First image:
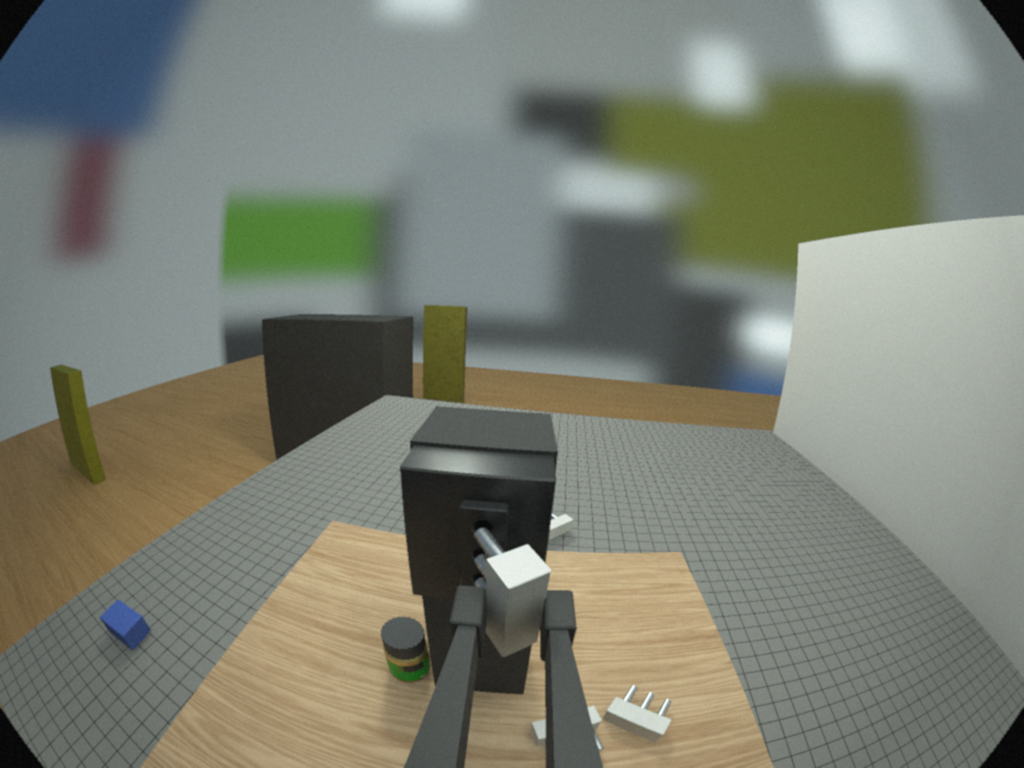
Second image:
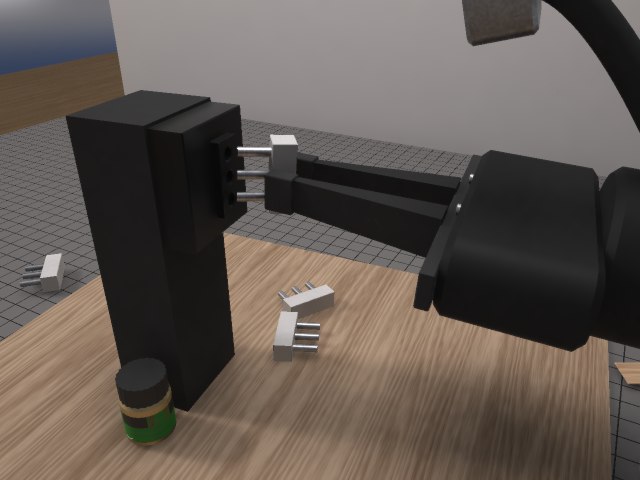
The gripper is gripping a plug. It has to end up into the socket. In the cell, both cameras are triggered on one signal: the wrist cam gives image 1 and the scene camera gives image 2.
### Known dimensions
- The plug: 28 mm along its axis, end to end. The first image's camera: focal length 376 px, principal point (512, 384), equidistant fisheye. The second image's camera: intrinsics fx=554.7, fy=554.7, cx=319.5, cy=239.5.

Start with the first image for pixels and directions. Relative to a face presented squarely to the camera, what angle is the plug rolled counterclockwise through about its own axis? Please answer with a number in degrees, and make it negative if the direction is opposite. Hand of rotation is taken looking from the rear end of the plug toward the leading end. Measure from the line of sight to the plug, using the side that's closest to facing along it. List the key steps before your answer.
Across its leading end, its midline runs from (475, 561) to (486, 557)
Square to the camera, that would run from (475, 563) to (486, 556)
So it's rolled about 23° clockwise
Answer: -23
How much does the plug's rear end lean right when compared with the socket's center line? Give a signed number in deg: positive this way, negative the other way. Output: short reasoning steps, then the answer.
Leading end at (480, 559)
20 mm back along its center line: (511, 600)
If it were straight, that would be at (473, 601)
The difference has a component of 37.2 px right
At about 3.4 px/mm, that's 37.2 / 3.4 = 10.9 mm
Its rear end leans asin(10.9 / 20) = 33° that way, so its leading end points left
Answer: 33
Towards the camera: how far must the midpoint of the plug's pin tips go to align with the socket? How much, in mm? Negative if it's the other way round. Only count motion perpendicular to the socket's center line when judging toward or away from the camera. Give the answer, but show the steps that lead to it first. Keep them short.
The first image: leading end at (480, 559), socket at (482, 556)
The second image: leading end at (237, 174), socket at (230, 176)
Let g be the gap along the axis, d the offset away from the first image's camera, and s the offset to the right in the first image
s ≈ -0.2 mm
In the first image it looks 1.2 mm out along the axis: 0.65 g + 0.76 d = 1.2
In the second image it looks -1.6 mm across the axis (down is positive): 0.95 d - 0.32 s = -1.6
Solving: g = 3.9 mm, d = -1.8 mm
Answer: -1.8
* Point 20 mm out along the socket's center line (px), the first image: (475, 596)
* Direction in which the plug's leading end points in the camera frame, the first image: [-0.50, -0.31, 0.81]
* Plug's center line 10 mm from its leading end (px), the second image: (257, 174)
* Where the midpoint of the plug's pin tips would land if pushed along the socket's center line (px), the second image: (230, 173)
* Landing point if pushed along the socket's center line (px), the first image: (482, 552)
